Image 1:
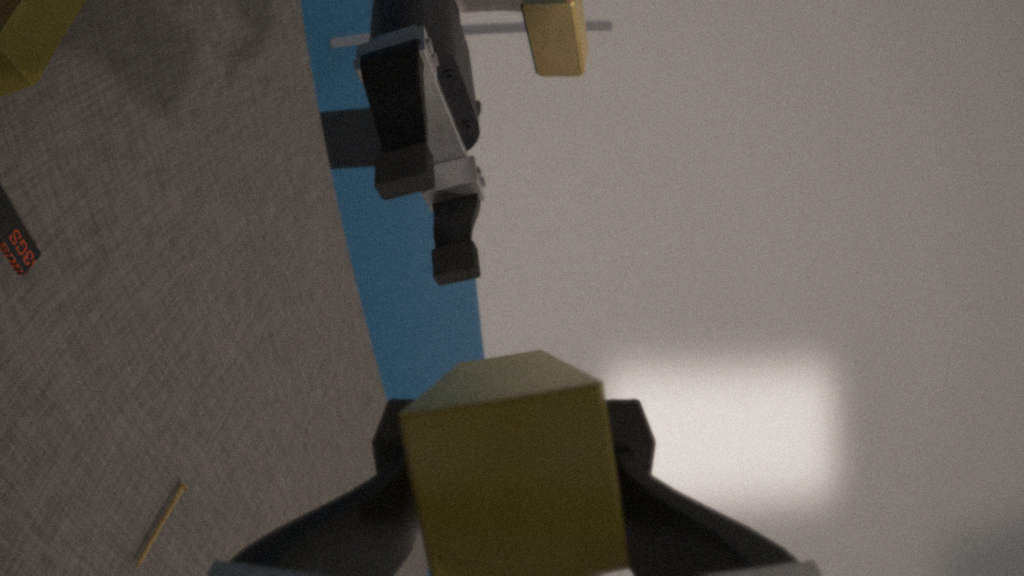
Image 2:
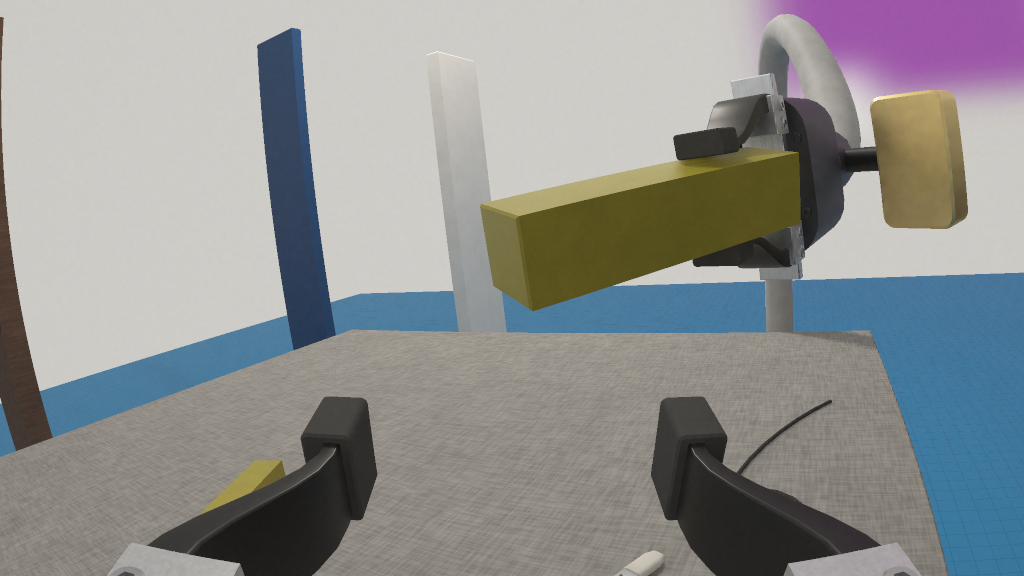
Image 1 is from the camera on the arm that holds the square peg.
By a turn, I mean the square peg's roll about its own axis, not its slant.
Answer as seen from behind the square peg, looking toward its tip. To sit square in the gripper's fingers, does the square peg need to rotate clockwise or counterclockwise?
clockwise
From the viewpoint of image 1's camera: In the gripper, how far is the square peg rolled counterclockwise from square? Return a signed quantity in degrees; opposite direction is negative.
+9
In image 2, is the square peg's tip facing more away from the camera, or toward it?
toward
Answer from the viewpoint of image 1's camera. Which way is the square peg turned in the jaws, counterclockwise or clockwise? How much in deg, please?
9° counterclockwise
